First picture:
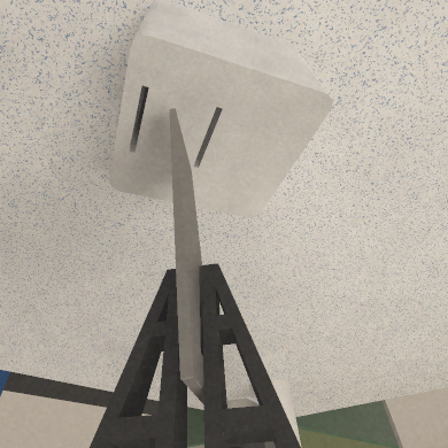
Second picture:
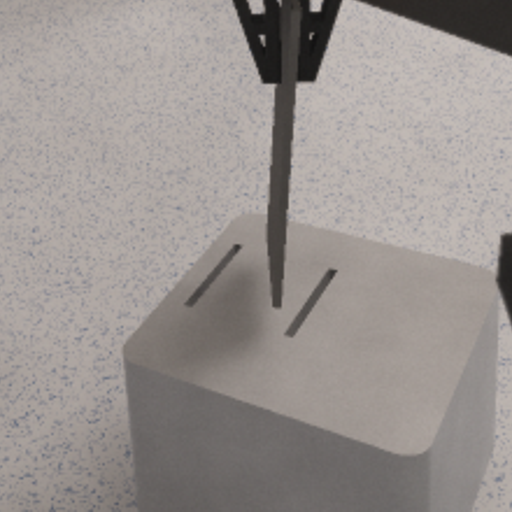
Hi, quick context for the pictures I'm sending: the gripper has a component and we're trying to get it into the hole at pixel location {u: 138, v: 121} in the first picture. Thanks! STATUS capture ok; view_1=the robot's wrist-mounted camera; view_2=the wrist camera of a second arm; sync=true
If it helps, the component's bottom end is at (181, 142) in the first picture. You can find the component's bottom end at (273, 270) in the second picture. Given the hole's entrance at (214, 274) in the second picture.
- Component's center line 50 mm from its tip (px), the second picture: (284, 99)
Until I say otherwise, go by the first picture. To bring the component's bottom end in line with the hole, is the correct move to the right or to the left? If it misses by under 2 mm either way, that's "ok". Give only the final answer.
Left
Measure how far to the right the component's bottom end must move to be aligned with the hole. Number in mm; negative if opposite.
-17.6
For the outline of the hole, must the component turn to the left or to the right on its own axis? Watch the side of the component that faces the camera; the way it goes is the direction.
Right
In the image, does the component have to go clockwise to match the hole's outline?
Yes.
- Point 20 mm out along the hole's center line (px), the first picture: (129, 153)
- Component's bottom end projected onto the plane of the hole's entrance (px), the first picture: (182, 133)
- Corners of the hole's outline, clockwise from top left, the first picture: (142, 85), (148, 87), (134, 152), (128, 151)
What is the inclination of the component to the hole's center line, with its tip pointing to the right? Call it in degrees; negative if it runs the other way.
-5.4
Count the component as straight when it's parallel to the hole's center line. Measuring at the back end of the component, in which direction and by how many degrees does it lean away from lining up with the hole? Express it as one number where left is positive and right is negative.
-5.4°
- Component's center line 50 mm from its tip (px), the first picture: (191, 256)
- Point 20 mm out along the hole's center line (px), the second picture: (210, 209)
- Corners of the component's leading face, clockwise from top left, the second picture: (266, 235), (274, 235), (281, 308), (272, 308)
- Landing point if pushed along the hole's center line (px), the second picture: (274, 290)
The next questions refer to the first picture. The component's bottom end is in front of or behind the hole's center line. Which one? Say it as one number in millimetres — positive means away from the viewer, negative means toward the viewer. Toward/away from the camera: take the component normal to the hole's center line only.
1.3
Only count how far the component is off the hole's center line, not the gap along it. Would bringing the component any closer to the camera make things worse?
No
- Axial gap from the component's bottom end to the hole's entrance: 6.3 mm
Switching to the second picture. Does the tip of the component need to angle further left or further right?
Further right
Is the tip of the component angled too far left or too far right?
Too far left
